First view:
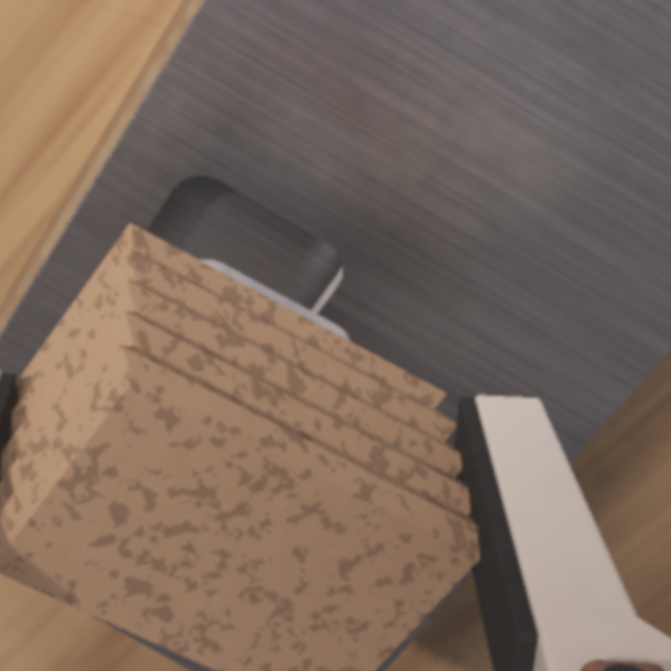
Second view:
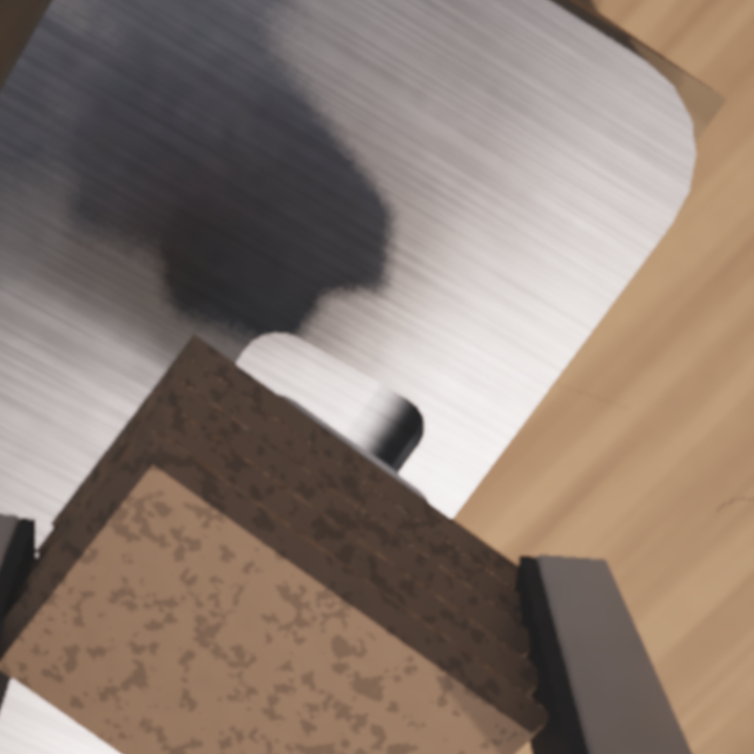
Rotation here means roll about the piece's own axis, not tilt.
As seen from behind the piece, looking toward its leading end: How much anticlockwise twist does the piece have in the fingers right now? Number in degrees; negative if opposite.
-32
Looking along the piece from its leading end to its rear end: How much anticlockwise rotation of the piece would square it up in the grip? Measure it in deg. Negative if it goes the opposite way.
-32
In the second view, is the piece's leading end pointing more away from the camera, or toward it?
away
